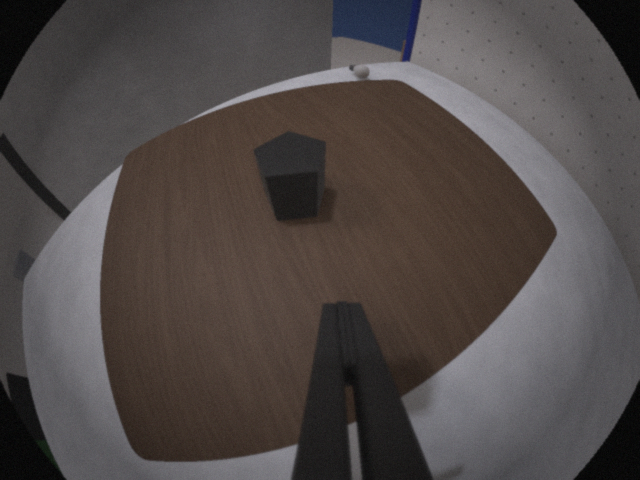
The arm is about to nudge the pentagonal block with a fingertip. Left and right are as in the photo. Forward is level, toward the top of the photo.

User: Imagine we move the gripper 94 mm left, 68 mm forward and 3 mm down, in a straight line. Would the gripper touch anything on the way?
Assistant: No.

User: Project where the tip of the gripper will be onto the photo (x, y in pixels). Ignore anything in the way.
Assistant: (194, 203)

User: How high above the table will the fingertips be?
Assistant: 16 mm

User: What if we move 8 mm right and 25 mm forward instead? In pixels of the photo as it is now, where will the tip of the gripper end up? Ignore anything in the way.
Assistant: (355, 263)
